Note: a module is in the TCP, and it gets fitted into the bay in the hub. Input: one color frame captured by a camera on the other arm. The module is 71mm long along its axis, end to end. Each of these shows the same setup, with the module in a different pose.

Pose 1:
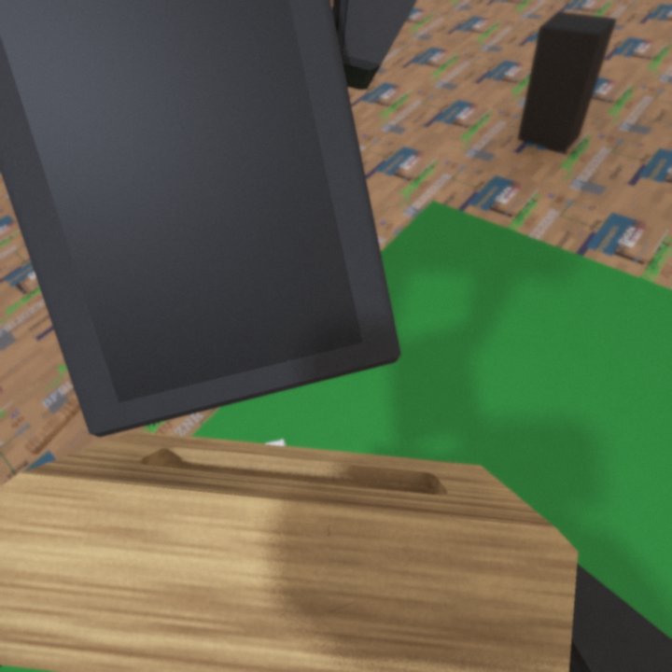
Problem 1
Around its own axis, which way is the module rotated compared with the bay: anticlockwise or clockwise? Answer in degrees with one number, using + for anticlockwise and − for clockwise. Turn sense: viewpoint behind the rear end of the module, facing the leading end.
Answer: 8
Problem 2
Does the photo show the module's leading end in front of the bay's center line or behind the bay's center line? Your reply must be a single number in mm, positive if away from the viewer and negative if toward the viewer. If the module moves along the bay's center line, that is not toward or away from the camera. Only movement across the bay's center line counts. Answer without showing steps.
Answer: -3.1
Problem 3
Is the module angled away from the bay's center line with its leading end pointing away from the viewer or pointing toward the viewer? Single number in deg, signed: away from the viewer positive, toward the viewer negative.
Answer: 10
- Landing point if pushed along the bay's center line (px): (245, 470)

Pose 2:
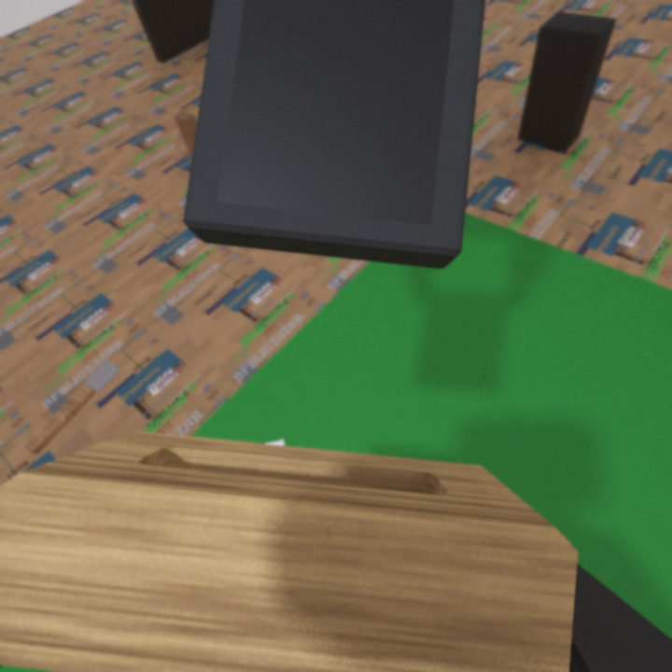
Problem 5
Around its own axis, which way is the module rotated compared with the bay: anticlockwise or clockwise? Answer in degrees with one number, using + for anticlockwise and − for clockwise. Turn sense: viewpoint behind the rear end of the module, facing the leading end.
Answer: 0
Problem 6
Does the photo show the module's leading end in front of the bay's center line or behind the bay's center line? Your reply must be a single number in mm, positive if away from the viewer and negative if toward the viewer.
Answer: 4.0
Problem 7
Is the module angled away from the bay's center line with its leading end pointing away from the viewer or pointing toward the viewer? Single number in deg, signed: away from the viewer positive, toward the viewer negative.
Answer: -2
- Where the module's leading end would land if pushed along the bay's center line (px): (301, 463)

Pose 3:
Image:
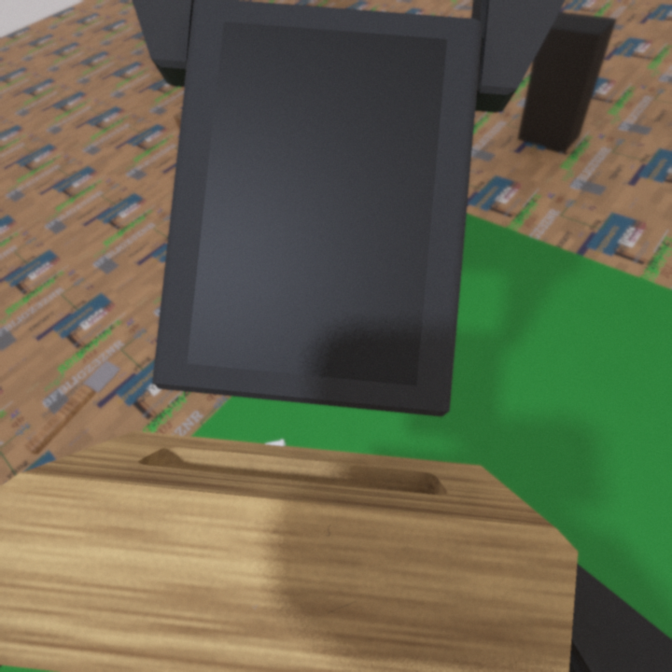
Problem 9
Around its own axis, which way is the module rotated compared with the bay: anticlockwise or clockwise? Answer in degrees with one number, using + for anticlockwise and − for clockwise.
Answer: 0
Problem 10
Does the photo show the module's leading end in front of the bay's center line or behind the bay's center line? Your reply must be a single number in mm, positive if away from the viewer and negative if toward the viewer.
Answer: 0.0
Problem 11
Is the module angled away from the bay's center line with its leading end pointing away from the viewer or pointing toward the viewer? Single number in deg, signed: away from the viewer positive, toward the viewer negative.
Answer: 0
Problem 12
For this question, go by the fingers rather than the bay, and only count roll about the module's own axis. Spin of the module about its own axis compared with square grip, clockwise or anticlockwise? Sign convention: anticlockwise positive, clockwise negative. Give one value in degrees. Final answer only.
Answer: 0
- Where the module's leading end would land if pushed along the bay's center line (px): (295, 468)

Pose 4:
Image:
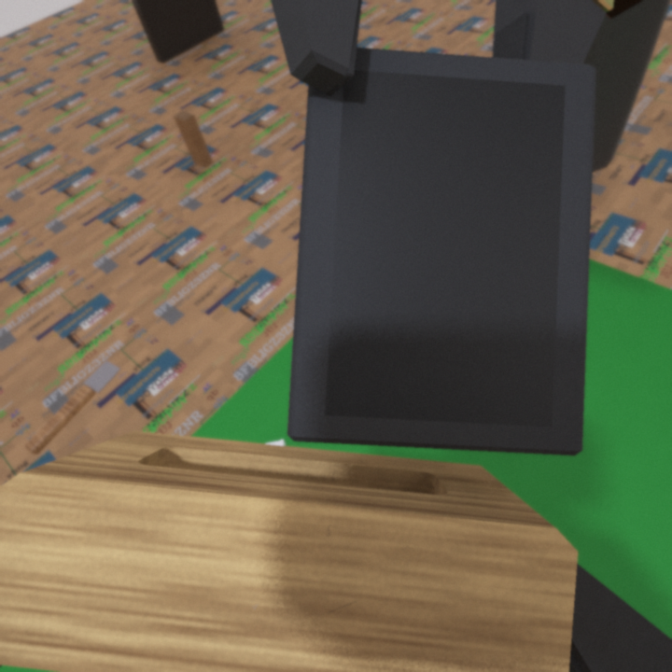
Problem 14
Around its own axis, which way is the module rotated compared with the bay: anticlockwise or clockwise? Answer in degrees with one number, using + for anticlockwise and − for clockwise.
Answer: 3
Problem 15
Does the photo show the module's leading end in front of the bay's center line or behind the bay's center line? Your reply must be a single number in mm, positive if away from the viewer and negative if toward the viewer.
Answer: 2.8
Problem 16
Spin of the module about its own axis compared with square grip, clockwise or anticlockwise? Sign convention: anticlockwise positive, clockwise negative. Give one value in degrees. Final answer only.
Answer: -29
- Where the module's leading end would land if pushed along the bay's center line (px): (425, 480)

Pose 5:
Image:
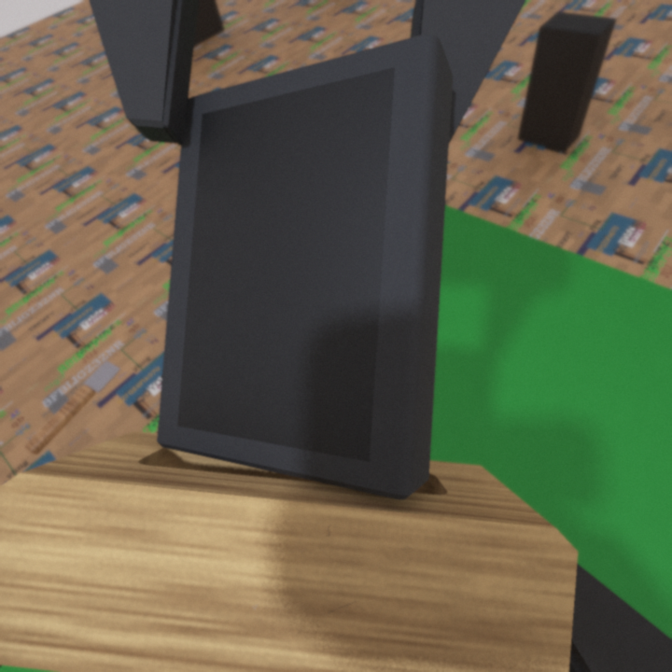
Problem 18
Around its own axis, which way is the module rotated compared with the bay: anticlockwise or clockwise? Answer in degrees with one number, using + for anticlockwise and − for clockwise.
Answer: -26
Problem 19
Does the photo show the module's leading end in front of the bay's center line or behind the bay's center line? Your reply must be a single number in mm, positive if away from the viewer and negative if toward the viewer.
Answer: -0.4
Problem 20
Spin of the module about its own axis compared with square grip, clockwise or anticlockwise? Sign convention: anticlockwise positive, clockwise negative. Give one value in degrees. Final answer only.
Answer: -26
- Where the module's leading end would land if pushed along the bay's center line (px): (280, 468)

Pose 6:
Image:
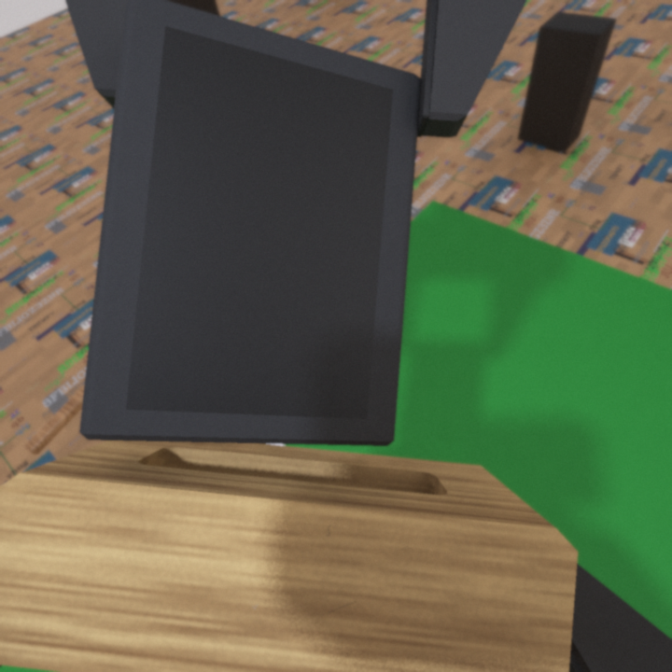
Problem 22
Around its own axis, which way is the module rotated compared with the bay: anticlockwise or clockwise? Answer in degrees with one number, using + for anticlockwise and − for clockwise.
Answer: 18
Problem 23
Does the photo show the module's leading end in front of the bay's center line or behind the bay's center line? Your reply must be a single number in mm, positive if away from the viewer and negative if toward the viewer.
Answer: -1.4
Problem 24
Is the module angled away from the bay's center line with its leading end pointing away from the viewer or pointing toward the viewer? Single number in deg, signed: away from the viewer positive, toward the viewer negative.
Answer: -1
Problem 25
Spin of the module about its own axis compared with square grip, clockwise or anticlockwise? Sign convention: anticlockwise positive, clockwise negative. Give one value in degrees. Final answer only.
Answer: 18
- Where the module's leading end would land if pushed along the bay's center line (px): (245, 467)

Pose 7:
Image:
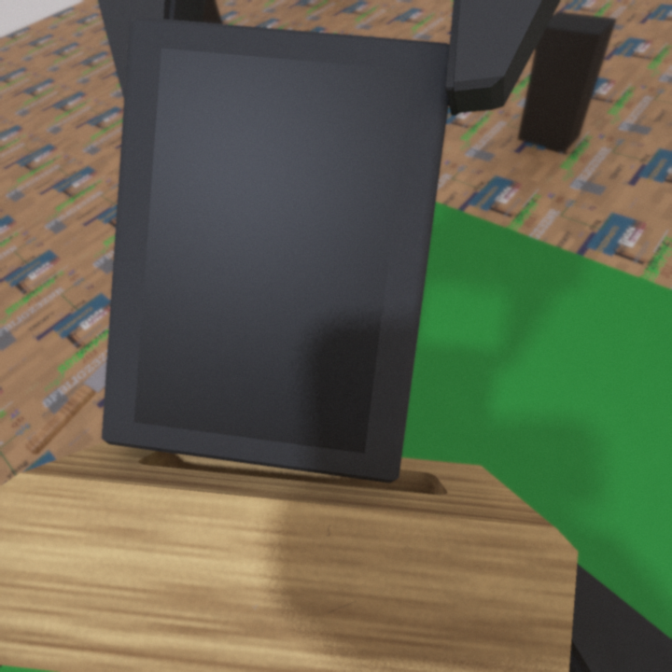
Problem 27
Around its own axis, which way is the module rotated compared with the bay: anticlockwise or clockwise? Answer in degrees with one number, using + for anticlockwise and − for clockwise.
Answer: -2
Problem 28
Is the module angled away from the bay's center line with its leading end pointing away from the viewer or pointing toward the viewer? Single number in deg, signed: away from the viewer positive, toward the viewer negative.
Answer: 7
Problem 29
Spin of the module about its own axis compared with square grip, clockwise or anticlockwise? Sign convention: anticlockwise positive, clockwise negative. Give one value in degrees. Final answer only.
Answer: 18
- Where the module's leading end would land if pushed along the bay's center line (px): (253, 465)

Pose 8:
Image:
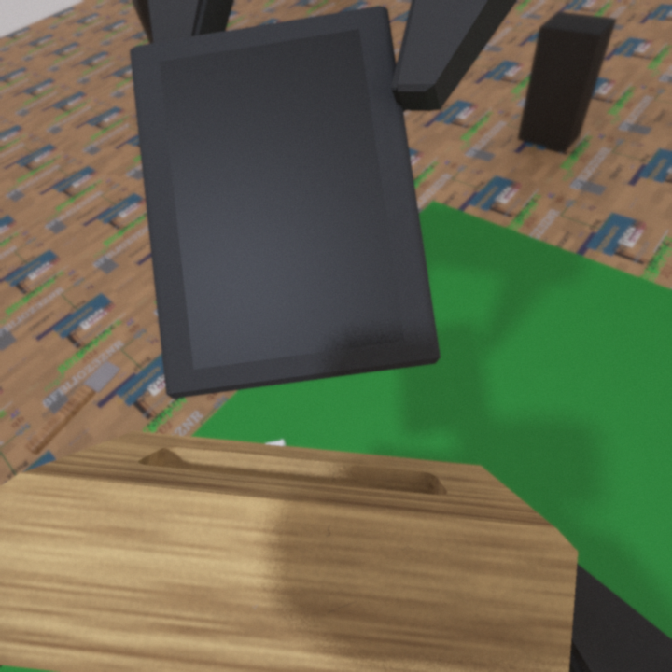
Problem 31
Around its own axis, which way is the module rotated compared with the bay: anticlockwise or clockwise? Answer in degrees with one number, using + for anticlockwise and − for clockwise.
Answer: -2
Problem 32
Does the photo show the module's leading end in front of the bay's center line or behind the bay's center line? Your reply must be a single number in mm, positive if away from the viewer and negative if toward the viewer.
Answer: 5.8
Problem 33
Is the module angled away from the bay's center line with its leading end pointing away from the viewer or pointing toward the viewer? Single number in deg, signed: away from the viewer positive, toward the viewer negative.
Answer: -3
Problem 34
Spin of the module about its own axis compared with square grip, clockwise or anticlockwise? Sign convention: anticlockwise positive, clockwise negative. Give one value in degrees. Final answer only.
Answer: 19
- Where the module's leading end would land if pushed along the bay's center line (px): (297, 460)
